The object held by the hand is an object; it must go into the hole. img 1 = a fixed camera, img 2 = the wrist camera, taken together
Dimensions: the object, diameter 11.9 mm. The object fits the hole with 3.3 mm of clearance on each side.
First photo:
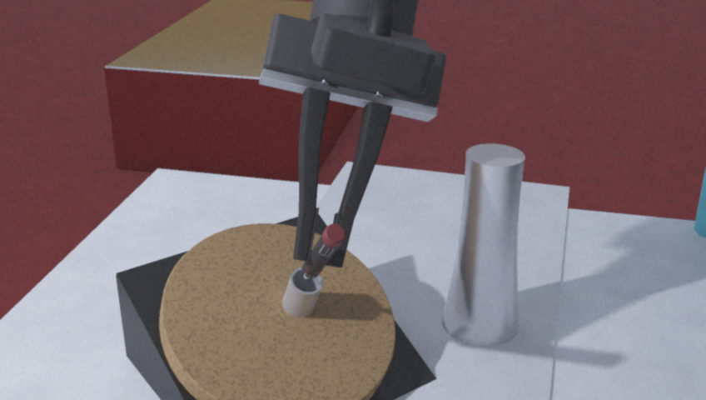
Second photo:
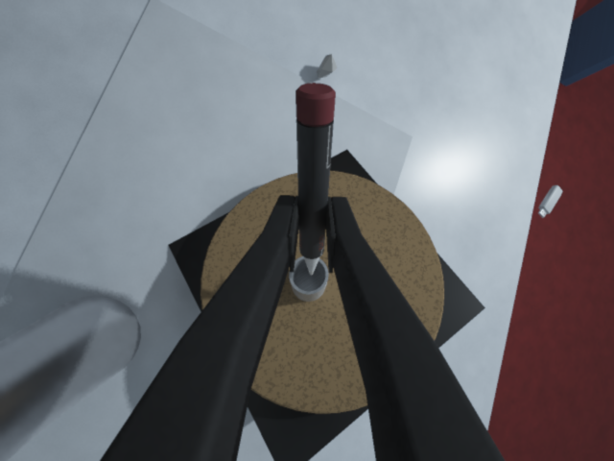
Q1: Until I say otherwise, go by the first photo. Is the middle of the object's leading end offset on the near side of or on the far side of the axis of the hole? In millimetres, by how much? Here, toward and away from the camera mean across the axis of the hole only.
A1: 0.2 mm to the far side
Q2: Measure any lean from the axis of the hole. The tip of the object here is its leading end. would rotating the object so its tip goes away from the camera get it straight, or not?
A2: no
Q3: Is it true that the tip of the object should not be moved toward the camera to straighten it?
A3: No
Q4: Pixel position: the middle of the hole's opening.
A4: (306, 280)
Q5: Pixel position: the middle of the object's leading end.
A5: (305, 277)
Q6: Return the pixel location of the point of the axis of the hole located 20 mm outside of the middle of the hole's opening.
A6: (313, 261)
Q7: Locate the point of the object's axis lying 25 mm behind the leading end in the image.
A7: (312, 267)
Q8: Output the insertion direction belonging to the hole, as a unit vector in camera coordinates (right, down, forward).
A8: [-0.25, 0.66, 0.70]
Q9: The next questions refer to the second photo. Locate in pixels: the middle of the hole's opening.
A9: (308, 274)
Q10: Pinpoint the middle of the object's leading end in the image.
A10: (311, 274)
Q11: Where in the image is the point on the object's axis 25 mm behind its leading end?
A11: (312, 243)
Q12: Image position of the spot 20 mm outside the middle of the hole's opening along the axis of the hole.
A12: (309, 264)
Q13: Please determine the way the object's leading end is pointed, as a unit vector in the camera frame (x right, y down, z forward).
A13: [-0.04, 0.71, 0.71]
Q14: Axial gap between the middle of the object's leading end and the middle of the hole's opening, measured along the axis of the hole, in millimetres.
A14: 2.0 mm
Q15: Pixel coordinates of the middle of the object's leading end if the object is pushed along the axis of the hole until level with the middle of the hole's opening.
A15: (311, 275)
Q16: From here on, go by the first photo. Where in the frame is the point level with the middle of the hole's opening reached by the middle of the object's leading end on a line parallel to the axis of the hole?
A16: (304, 279)
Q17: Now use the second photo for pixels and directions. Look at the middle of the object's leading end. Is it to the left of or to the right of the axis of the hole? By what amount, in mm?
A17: 1.3 mm right
